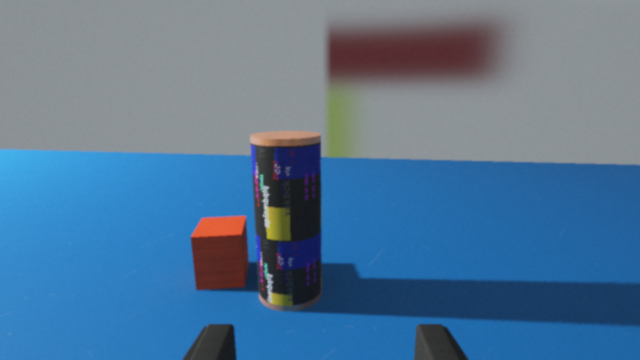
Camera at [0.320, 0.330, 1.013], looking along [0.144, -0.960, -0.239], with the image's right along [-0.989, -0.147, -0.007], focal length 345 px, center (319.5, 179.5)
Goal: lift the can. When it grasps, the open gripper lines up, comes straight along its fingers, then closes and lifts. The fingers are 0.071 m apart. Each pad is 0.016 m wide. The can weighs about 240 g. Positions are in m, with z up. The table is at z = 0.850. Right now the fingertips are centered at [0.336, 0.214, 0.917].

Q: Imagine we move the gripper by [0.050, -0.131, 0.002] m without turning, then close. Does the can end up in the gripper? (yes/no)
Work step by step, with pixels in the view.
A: Open fingertips: [238, 219] and [329, 219]
Their height above the table: 0.069 m
Way in: clear.
The fingers overlap it by 0.019 m from their tips.
Width at the pads: 0.049 m
Once gripped, the pads press on it about 20° from head-on.
Weight: about 240 g
Center of mass: [288, 218]
The pads can hold that.
Answer: yes

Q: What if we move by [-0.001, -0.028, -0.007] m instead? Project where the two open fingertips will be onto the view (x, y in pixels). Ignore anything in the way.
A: [261, 315] and [409, 315]

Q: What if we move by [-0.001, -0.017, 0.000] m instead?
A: [252, 317] and [412, 317]

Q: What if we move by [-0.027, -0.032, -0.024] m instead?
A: [315, 345] and [460, 346]

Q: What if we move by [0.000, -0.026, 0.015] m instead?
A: [255, 276] and [409, 276]

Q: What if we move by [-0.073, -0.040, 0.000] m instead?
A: [412, 301] and [561, 301]

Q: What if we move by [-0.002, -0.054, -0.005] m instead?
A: [277, 283] and [406, 283]
